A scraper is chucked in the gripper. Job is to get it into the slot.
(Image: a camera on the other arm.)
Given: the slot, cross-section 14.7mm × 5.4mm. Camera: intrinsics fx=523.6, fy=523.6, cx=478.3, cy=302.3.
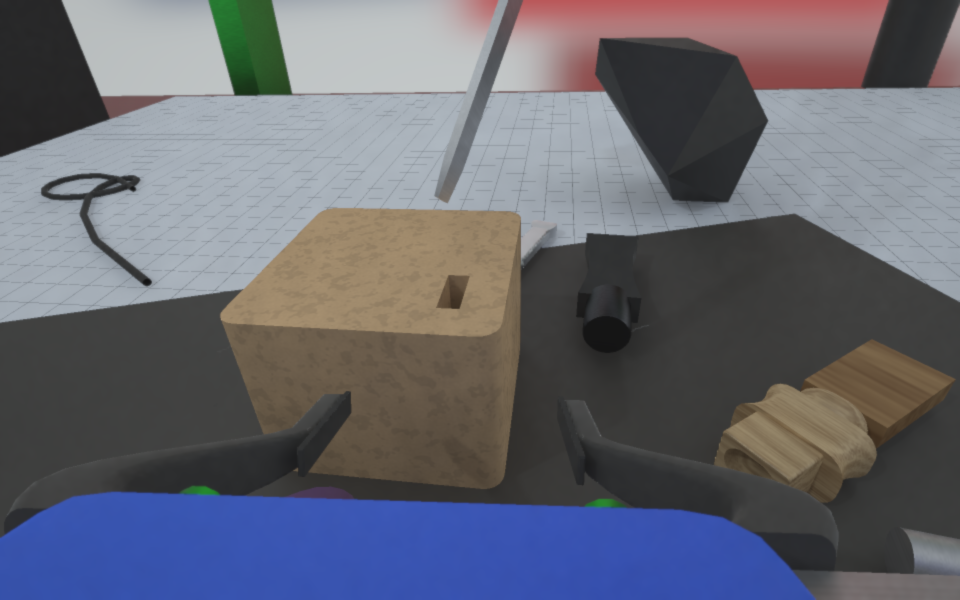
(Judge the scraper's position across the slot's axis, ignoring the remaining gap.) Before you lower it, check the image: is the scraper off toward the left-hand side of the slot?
Yes
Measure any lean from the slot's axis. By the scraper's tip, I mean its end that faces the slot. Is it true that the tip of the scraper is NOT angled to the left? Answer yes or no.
no
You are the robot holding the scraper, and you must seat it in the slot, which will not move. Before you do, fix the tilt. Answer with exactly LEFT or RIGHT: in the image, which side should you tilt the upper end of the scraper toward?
LEFT
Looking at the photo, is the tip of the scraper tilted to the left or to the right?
To the left.
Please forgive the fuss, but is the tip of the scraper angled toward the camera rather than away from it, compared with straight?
Yes
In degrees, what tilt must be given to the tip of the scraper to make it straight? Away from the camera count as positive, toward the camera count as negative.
+25°
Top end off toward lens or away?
away
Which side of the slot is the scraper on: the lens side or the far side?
the far side
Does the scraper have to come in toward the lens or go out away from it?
in
